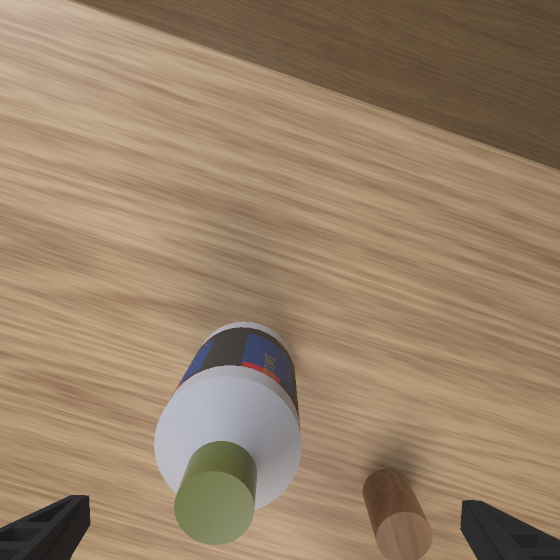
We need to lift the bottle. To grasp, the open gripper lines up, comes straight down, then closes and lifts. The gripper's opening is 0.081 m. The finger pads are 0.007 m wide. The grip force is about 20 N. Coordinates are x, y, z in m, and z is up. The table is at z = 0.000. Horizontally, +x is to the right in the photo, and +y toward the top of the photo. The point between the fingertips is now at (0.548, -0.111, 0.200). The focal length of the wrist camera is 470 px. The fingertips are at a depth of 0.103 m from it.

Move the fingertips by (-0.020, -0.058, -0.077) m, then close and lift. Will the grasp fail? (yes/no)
yes

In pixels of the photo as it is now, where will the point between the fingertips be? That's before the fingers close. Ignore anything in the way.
(227, 522)

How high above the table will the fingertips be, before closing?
0.123 m
